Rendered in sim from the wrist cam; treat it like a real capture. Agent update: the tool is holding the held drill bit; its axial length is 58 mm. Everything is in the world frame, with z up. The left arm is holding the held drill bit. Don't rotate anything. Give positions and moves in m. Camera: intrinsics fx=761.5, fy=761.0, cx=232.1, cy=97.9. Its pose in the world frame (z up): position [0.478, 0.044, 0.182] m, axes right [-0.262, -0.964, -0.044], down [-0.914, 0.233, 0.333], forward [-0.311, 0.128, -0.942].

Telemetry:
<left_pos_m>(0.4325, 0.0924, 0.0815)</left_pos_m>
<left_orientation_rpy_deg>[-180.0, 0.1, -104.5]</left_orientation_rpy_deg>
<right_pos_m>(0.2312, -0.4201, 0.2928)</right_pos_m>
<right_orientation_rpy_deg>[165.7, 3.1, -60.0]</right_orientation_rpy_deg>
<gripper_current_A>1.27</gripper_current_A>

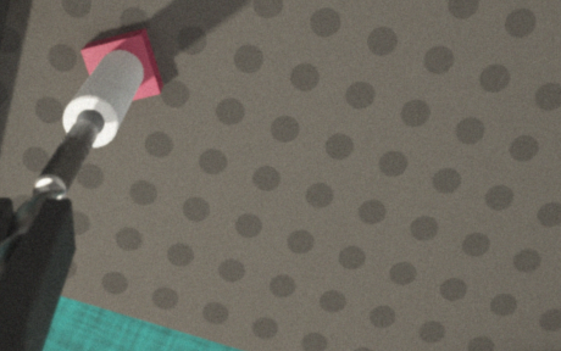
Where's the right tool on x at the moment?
0.2312 m
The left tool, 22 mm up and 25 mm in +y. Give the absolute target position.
(0.4325, 0.1174, 0.1035)
